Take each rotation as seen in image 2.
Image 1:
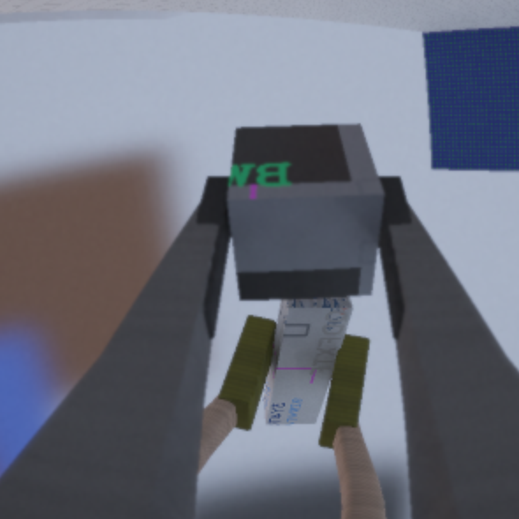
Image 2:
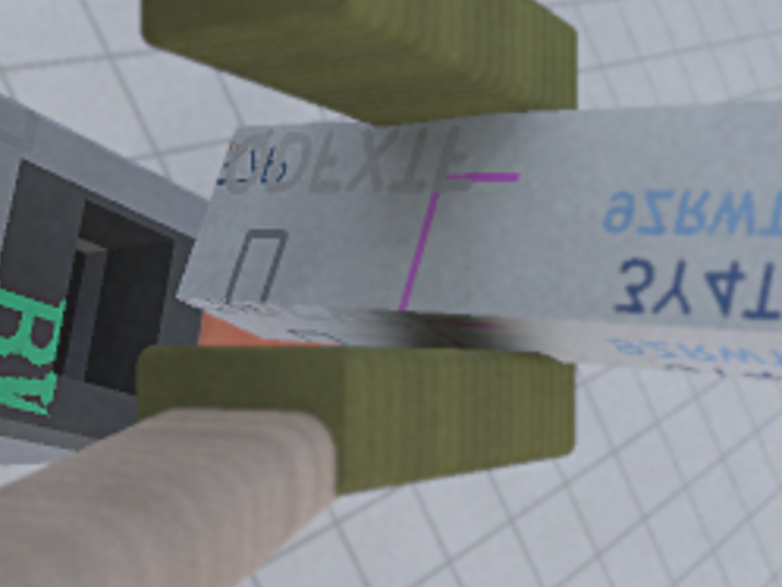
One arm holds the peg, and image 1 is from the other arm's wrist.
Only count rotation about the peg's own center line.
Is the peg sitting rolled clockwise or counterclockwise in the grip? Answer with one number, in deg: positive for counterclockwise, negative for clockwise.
-18.6
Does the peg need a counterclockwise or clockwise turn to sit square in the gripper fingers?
Counterclockwise
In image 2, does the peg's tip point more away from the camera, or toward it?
Away
